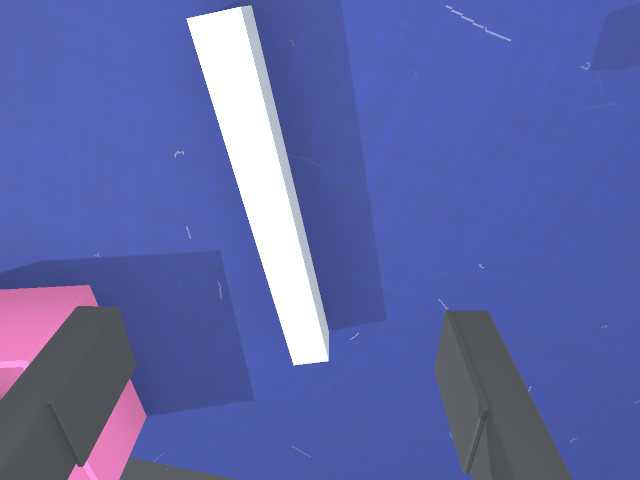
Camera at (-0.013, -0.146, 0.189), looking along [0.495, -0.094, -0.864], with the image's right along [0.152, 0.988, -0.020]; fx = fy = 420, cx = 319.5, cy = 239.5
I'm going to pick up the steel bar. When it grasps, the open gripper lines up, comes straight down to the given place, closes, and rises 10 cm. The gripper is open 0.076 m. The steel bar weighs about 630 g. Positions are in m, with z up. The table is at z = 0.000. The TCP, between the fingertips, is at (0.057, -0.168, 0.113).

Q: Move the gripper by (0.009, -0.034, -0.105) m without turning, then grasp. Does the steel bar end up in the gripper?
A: Yes
